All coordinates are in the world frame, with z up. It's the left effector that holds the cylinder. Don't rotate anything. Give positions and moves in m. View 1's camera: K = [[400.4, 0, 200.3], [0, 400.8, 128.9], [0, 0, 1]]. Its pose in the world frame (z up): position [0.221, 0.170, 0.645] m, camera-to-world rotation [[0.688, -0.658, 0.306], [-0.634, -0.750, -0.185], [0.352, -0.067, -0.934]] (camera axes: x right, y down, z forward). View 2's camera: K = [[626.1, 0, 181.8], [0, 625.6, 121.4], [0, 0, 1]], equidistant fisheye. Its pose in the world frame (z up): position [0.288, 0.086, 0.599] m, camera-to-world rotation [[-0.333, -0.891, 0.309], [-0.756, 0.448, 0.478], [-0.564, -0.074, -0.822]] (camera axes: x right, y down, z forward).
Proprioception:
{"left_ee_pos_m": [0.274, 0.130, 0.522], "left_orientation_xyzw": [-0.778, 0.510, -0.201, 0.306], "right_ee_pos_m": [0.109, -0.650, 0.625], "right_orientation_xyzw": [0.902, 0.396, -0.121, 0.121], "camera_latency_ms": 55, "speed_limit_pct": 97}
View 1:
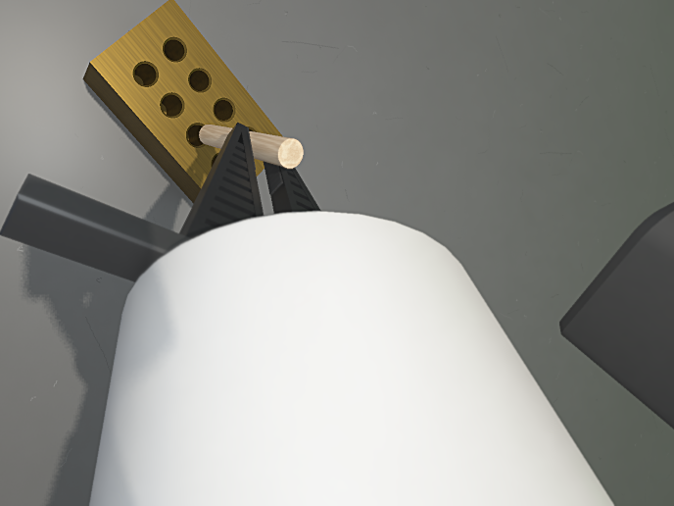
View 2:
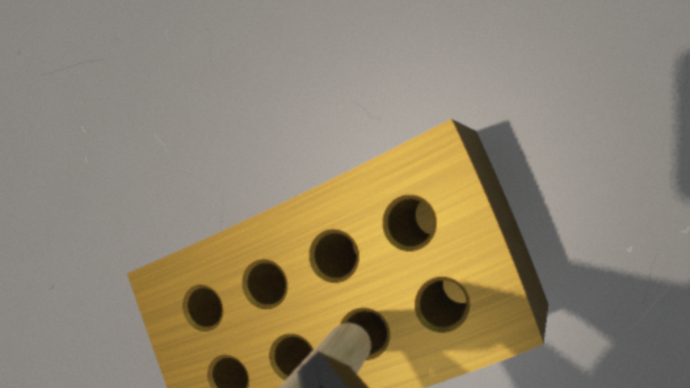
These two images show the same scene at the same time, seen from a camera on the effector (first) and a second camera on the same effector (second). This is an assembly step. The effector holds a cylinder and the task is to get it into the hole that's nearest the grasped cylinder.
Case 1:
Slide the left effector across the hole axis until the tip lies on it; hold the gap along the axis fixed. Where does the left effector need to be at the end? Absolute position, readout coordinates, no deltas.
[0.274, 0.131, 0.522]
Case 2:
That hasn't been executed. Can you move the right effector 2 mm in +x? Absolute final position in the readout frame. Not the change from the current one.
[0.111, -0.650, 0.625]
